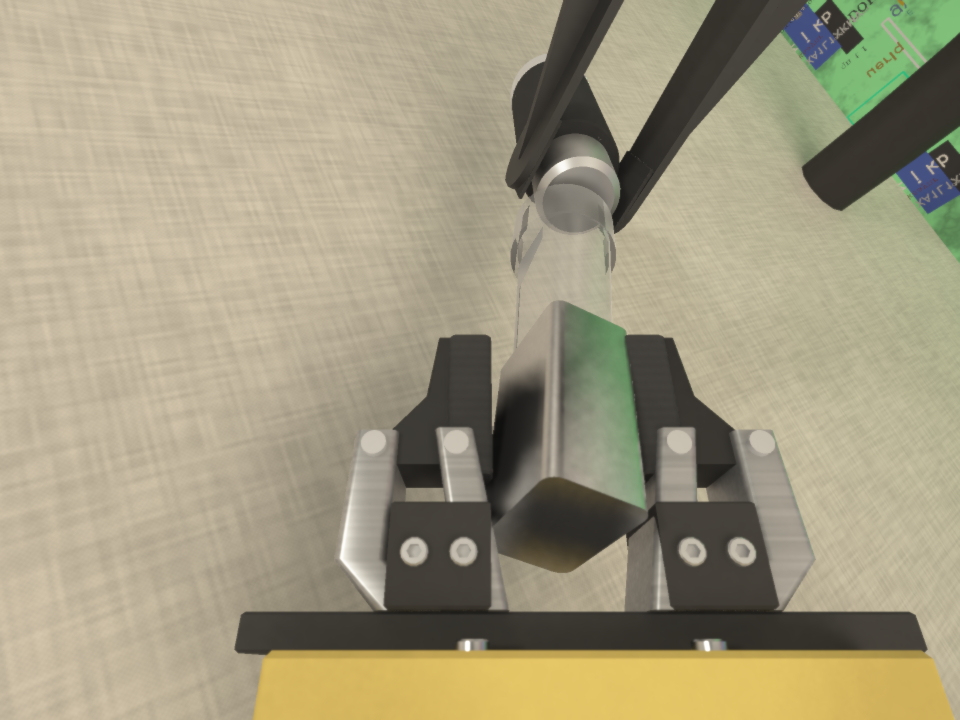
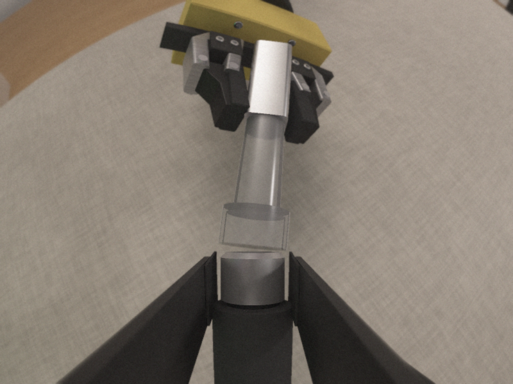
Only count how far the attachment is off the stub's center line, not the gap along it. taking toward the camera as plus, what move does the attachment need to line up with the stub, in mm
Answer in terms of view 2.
+9 mm

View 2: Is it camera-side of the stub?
No.

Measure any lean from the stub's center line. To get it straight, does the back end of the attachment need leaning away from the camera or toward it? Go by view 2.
Toward the camera

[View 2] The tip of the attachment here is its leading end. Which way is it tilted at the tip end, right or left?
left

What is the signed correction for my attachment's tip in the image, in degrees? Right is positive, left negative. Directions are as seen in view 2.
6°
